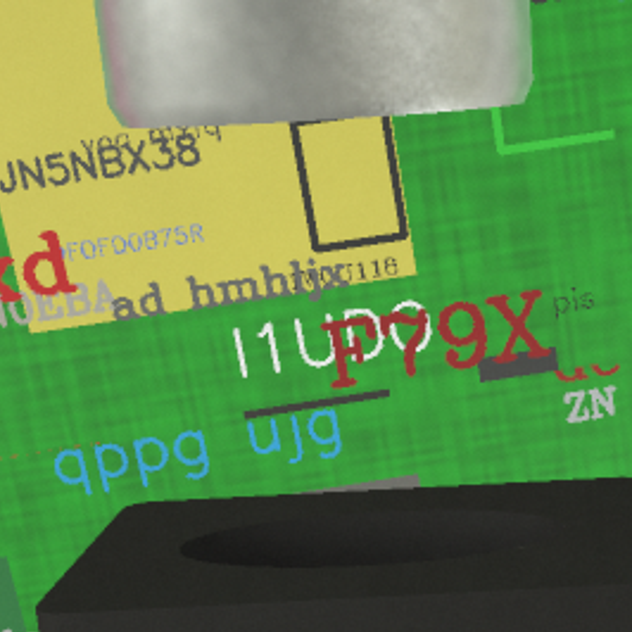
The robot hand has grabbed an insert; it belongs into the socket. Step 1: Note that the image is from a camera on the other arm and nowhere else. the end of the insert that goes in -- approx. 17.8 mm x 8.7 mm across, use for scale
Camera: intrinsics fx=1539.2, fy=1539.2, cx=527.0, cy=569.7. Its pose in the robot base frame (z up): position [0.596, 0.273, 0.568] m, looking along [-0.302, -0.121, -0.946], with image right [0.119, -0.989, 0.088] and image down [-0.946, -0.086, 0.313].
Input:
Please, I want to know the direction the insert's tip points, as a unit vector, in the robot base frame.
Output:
[-0.99, -0.17, -0.02]
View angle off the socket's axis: 74 degrees
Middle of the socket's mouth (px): (371, 537)
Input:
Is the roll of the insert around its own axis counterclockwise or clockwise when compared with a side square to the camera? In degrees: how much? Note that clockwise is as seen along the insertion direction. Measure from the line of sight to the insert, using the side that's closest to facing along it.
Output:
Counterclockwise, 7 degrees
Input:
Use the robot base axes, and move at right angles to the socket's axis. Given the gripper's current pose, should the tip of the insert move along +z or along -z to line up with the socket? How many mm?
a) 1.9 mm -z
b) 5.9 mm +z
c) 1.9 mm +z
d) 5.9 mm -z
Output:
a
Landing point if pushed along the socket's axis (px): (364, 549)
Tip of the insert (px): (327, 113)
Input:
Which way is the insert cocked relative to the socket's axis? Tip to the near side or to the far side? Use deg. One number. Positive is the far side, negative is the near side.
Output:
2
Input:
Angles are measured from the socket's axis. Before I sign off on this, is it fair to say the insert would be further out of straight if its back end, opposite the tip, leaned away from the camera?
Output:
No
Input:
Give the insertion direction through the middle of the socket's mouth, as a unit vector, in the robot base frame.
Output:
[-0.99, -0.17, 0.02]
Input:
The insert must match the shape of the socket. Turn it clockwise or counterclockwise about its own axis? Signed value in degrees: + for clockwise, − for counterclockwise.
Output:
13
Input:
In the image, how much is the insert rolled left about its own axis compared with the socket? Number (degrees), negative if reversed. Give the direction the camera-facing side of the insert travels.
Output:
-13
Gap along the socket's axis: 19.1 mm
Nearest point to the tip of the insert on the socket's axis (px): (336, 112)
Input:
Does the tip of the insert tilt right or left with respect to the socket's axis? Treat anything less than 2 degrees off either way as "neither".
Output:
neither
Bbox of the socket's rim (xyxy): [179, 510, 560, 567]
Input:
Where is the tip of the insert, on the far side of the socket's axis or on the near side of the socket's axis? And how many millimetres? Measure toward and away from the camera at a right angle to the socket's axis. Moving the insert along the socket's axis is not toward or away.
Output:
Near side, 1.9 mm
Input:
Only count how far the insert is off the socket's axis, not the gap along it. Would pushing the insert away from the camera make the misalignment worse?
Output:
No
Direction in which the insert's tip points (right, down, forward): [0.05, 0.94, 0.34]
